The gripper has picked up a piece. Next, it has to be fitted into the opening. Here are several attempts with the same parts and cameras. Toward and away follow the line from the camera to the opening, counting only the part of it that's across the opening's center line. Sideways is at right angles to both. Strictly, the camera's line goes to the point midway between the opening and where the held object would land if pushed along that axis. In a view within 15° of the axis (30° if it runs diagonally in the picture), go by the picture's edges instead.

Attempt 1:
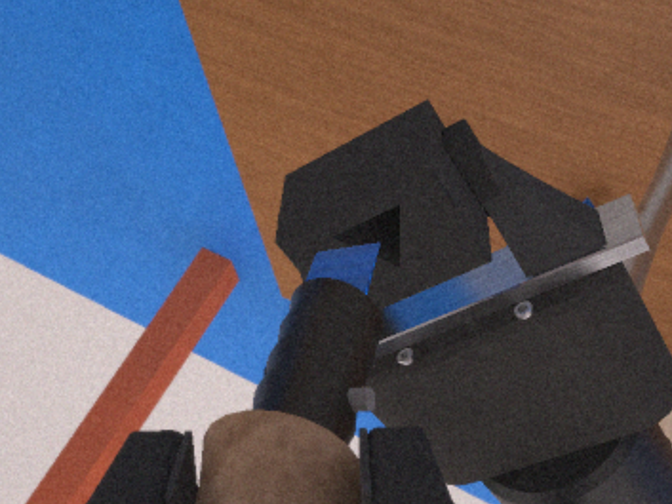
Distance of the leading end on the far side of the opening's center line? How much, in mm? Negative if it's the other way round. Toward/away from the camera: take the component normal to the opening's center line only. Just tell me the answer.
-6.3
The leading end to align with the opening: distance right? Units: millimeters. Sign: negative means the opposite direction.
+4.5
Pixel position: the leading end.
(355, 262)
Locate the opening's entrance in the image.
(377, 236)
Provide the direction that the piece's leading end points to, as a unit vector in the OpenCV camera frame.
[0.24, -0.73, 0.64]

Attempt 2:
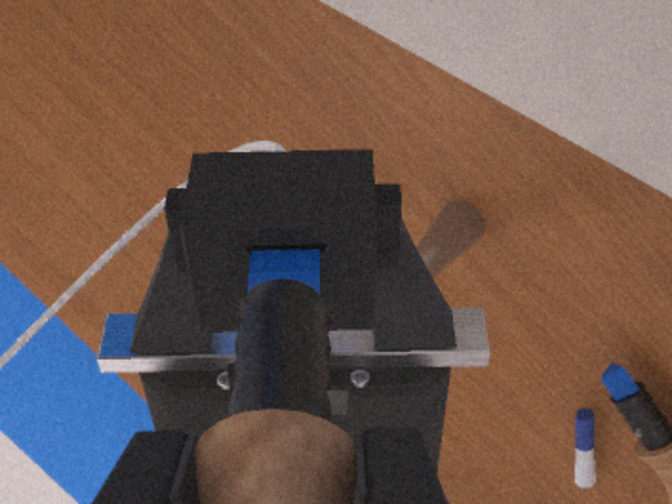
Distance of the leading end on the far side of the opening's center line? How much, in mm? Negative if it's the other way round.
0.0
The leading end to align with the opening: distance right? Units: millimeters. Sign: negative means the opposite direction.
0.0
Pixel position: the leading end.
(286, 264)
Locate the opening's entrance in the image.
(286, 264)
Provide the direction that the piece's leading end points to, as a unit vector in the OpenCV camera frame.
[0.01, -0.73, 0.69]

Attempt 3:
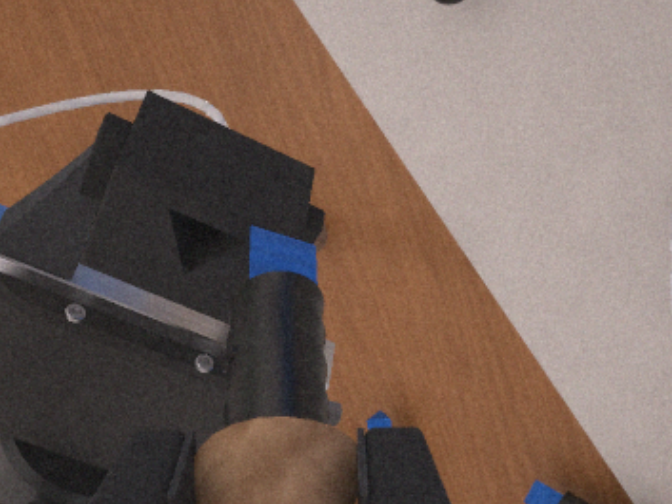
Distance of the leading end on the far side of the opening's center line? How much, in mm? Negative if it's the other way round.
-4.5
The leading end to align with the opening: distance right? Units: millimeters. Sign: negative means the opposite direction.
-15.3
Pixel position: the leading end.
(275, 248)
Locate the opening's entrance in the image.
(200, 242)
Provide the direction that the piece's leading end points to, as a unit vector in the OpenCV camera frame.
[-0.03, -0.78, 0.62]

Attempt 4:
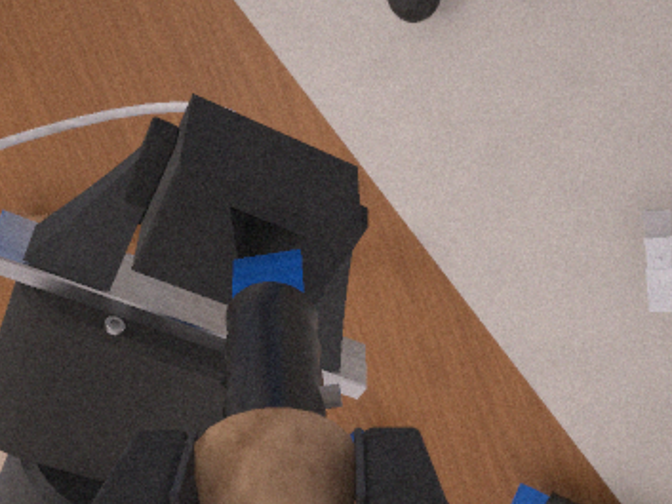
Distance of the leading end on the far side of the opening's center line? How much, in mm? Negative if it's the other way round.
+5.5
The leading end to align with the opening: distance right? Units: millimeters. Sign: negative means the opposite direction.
-2.7
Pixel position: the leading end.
(270, 269)
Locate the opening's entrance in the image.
(259, 240)
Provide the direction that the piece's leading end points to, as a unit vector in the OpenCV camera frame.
[-0.05, -0.71, 0.70]

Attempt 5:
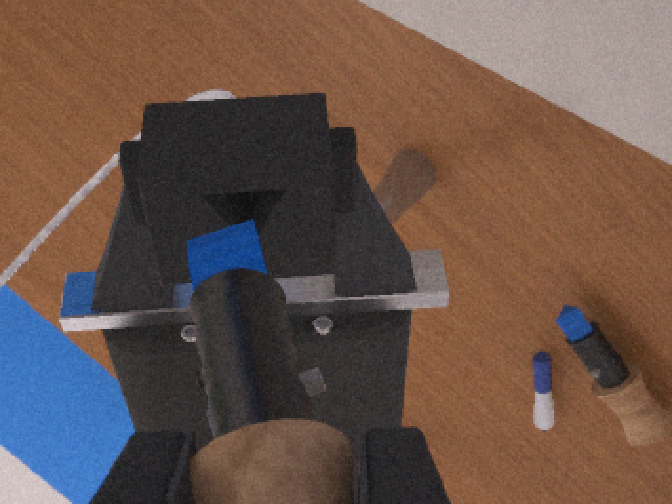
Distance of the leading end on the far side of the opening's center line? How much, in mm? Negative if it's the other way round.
-0.1
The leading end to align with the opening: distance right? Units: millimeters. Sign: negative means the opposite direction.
+4.1
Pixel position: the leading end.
(225, 243)
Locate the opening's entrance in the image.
(245, 211)
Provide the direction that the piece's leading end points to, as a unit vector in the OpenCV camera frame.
[-0.20, -0.80, 0.57]

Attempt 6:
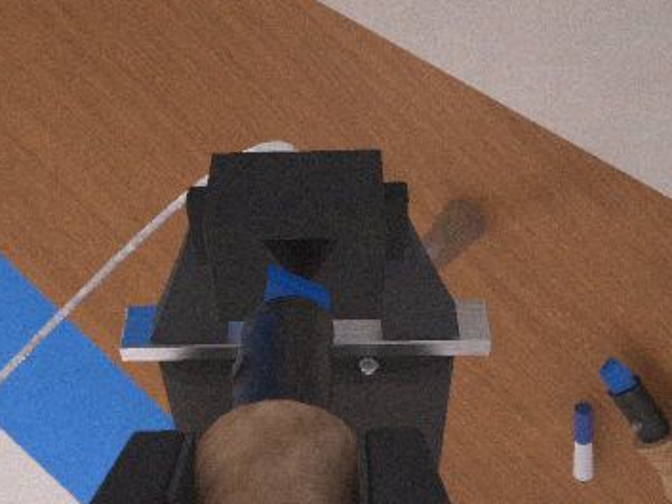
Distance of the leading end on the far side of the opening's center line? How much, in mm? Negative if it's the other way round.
0.0
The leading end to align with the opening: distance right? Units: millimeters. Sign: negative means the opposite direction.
+2.1
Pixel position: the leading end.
(290, 290)
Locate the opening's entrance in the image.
(301, 257)
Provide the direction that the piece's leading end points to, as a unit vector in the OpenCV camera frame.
[0.02, -0.64, 0.77]

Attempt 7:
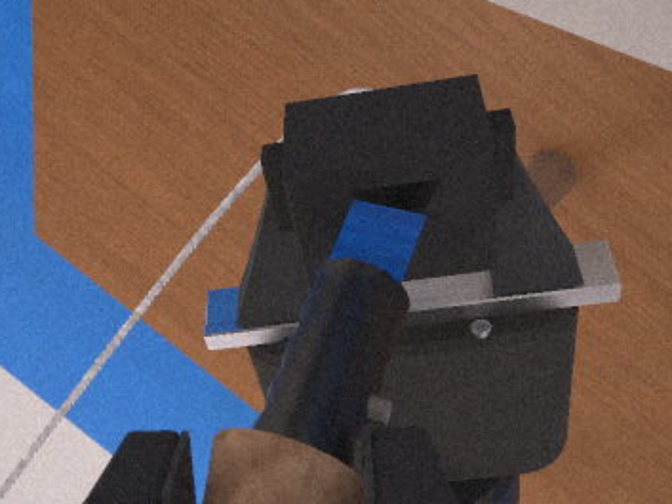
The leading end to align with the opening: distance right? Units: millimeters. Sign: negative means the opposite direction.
+1.8
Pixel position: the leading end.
(390, 220)
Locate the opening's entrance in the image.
(398, 206)
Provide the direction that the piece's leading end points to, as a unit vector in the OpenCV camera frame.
[0.34, -0.85, 0.40]

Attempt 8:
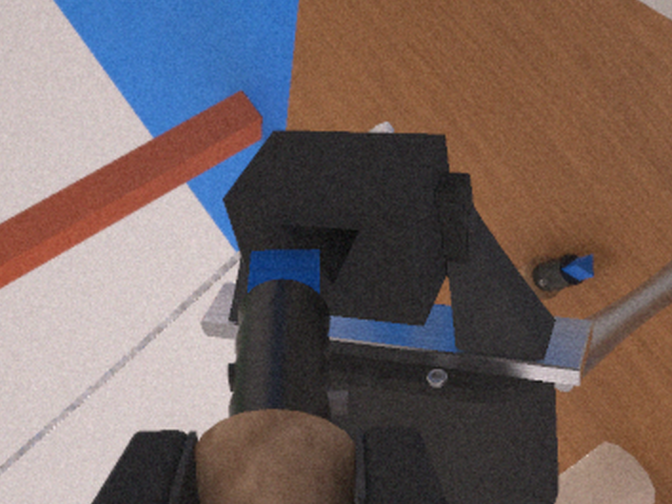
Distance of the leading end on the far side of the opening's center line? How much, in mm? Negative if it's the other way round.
+7.4
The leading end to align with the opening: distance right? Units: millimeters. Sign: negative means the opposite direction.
+4.6
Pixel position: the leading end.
(286, 264)
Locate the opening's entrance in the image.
(323, 247)
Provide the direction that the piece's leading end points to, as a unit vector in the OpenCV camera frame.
[0.01, -0.73, 0.69]
